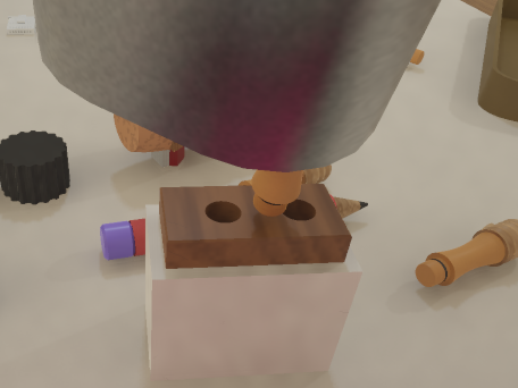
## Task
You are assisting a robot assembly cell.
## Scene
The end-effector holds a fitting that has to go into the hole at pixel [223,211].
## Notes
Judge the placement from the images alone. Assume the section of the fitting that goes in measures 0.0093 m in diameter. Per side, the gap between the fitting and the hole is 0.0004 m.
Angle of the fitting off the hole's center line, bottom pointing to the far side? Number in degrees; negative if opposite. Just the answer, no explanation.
13
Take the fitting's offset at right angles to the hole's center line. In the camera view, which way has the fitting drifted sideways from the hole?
To the right
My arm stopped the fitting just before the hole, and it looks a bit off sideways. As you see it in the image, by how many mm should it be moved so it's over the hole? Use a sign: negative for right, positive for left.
+12 mm
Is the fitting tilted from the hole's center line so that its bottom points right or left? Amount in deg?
Left, 6°
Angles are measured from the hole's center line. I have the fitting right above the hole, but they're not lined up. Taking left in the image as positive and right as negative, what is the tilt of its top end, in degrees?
-6°
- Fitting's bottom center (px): (269, 203)
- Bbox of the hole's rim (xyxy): [205, 201, 241, 223]
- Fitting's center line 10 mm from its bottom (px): (278, 179)
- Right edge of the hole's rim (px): (241, 214)
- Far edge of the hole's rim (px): (225, 201)
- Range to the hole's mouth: 15.4 cm
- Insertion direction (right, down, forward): [-0.04, 0.77, 0.64]
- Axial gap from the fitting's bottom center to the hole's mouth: 3 mm
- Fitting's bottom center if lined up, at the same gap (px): (224, 202)
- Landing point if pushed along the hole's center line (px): (267, 213)
